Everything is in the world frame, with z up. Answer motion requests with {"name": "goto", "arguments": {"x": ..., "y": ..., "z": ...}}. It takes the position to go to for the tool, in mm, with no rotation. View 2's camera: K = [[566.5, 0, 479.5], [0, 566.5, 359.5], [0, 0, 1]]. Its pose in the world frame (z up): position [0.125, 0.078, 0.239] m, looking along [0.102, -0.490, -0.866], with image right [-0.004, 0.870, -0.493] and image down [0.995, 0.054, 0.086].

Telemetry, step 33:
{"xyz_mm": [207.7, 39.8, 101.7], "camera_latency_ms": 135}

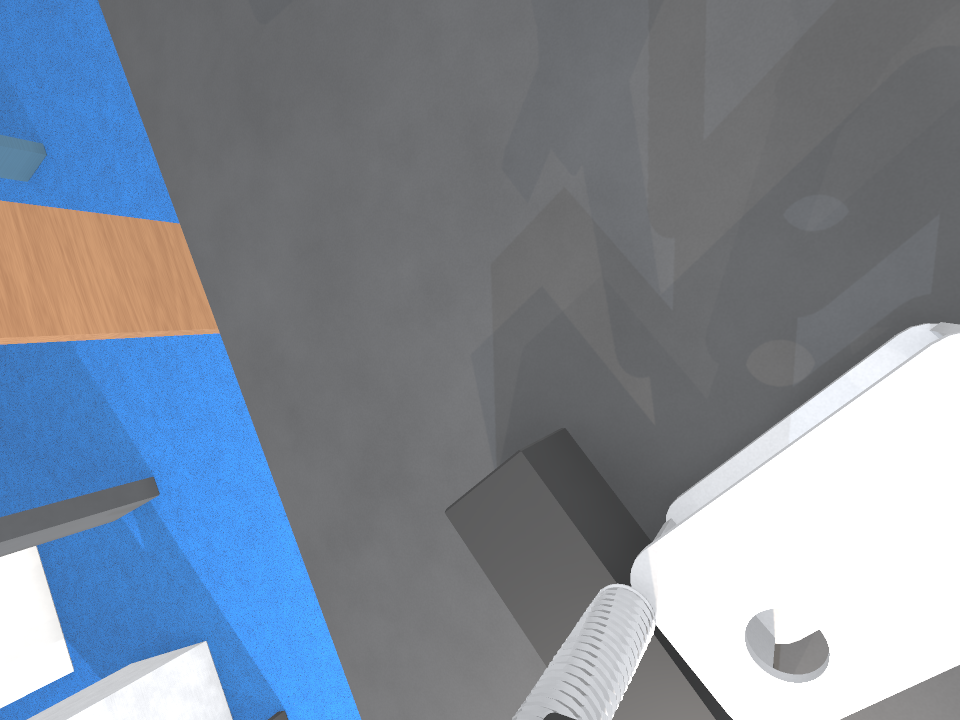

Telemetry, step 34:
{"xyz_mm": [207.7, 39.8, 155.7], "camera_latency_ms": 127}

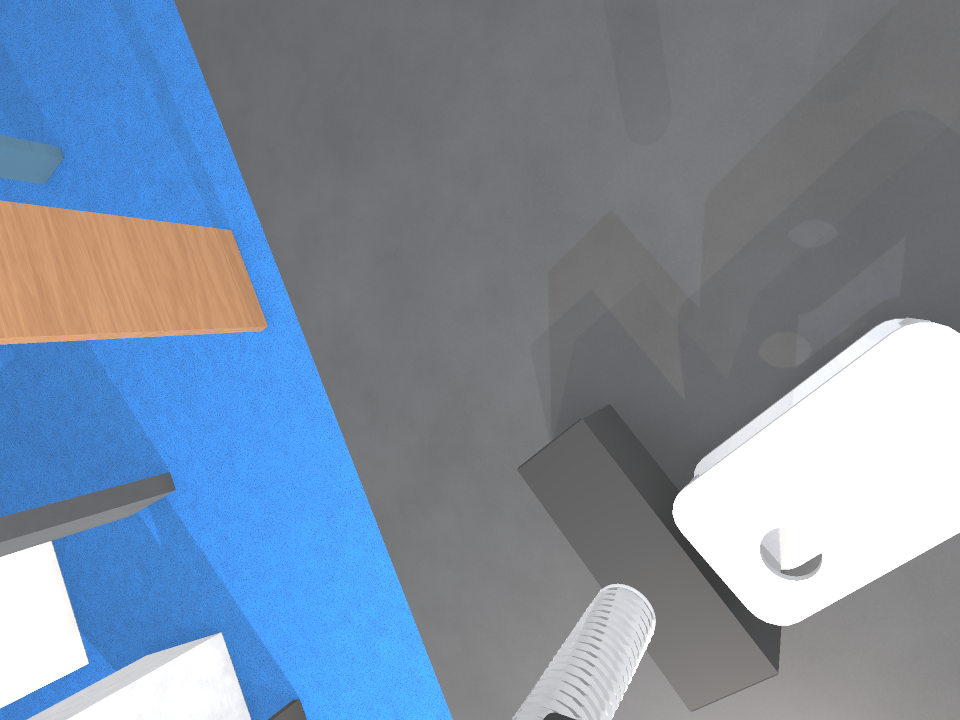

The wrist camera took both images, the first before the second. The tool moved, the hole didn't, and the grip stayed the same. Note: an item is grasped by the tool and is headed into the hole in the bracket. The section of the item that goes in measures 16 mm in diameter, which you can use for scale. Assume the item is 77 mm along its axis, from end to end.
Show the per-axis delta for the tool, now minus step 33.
[0.0, 0.0, 54.0]

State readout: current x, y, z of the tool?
[207.7, 39.8, 155.7]

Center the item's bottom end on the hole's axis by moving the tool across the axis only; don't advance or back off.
{"name": "goto", "arguments": {"x": 205.9, "y": 75.6, "z": 155.7}}
